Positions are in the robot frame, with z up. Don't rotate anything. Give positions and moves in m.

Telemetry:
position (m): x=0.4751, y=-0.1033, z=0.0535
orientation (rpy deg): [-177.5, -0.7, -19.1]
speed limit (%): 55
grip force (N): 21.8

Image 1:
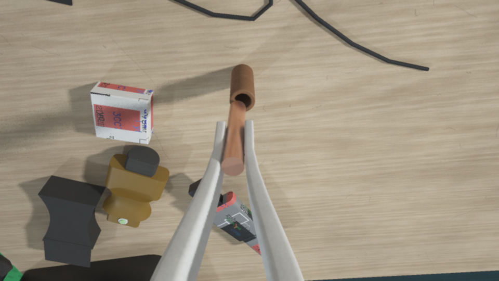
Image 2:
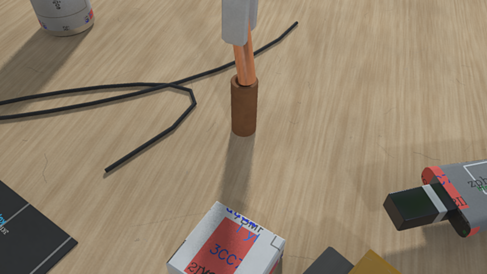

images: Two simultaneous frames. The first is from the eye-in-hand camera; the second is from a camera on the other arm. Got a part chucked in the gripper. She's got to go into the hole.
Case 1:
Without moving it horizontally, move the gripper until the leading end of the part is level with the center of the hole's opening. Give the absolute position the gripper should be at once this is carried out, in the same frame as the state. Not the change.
x=0.4751, y=-0.1033, z=0.0508
